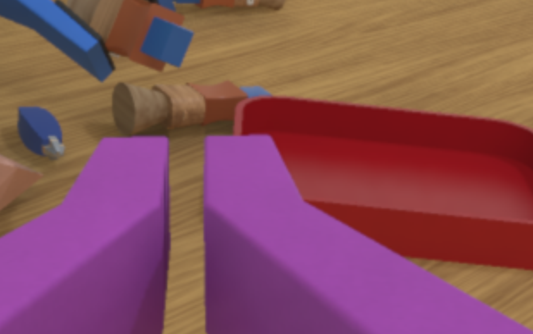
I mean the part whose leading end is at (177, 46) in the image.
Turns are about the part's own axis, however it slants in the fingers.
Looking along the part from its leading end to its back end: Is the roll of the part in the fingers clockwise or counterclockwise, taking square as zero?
Counterclockwise
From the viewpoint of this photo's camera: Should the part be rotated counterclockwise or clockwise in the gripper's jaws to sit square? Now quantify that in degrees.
Clockwise, 26 degrees
